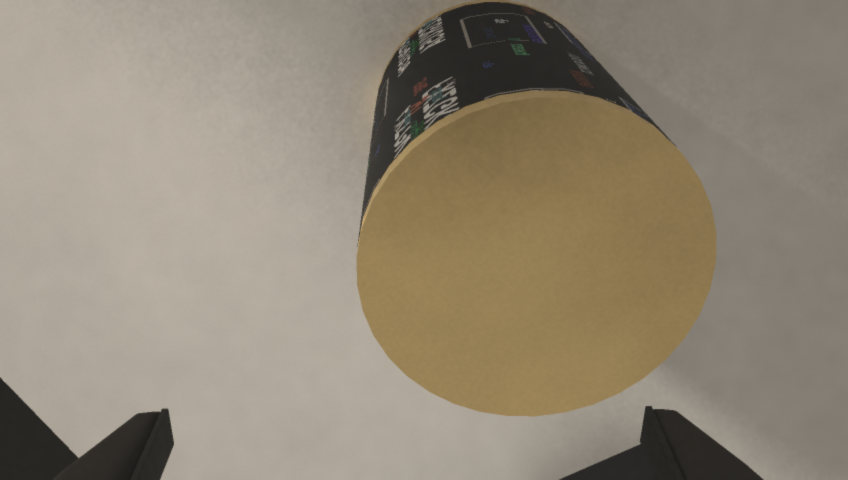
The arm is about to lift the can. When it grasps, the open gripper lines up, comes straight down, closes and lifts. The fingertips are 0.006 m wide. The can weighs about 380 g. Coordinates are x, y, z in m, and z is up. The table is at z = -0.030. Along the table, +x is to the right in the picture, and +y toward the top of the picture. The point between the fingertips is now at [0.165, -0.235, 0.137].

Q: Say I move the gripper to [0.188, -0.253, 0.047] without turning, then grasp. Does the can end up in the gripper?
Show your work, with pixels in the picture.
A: Open fingertips: [369, 245] and [626, 245]
Their height above the table: 0.077 m
Way in: a finger hits the can at [663, 323].
Answer: No
